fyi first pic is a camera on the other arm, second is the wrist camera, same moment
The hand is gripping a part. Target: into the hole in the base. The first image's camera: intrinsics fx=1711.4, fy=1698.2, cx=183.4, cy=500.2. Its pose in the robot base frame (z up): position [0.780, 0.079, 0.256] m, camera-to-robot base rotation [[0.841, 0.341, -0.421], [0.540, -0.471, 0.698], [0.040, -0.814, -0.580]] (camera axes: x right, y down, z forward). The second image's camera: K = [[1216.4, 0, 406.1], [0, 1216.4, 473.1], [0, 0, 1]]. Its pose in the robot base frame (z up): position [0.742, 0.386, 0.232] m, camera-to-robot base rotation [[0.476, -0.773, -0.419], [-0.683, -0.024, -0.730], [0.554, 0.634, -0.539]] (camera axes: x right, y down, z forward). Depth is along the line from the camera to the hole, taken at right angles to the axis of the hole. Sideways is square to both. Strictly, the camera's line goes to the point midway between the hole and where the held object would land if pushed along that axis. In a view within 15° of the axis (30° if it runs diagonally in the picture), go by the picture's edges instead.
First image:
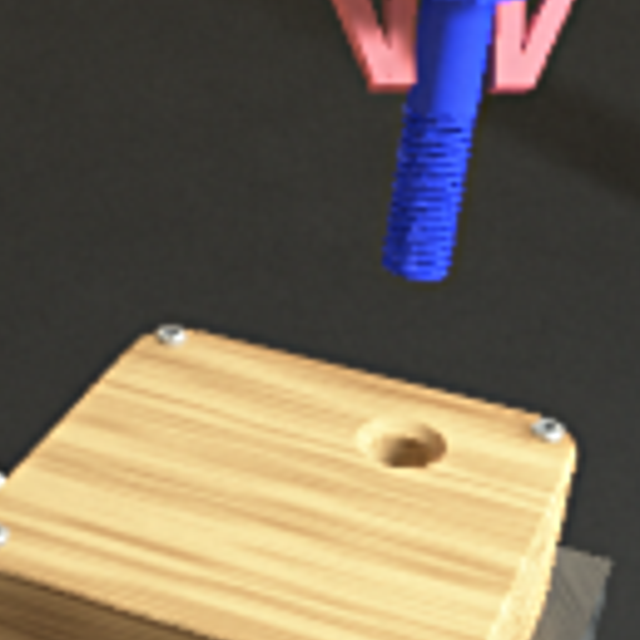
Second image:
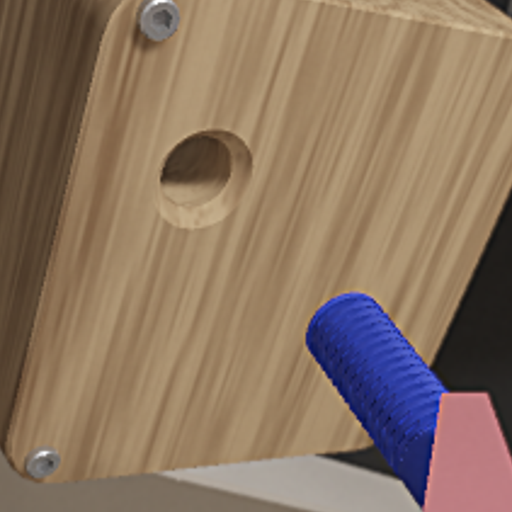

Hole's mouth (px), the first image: (401, 442)
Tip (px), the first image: (414, 268)
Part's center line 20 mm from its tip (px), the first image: (436, 135)
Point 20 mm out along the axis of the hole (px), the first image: (416, 332)
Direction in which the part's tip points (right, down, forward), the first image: [-0.09, 0.87, 0.48]
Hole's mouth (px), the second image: (204, 180)
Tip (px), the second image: (342, 325)
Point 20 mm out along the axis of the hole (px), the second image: (281, 264)
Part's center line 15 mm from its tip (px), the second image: (400, 403)
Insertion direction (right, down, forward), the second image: [-0.55, -0.63, 0.54]
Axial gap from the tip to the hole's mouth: 31.7 mm
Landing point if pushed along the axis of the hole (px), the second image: (215, 188)
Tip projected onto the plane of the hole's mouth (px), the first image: (390, 447)
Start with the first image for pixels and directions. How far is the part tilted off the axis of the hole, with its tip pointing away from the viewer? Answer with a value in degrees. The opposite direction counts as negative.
-7
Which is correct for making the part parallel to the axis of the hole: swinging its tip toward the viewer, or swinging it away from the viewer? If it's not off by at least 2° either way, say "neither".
Away
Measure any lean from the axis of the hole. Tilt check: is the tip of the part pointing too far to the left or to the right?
left
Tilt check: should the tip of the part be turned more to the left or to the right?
right
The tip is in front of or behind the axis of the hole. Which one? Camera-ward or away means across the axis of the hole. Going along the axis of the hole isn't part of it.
In front
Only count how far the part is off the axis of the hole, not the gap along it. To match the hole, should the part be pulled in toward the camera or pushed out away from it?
Pushed out
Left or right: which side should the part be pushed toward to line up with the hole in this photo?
right
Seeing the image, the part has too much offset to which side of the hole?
The left
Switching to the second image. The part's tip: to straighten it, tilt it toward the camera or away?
Toward, by 6°.
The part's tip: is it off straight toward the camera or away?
Away, by 6°.
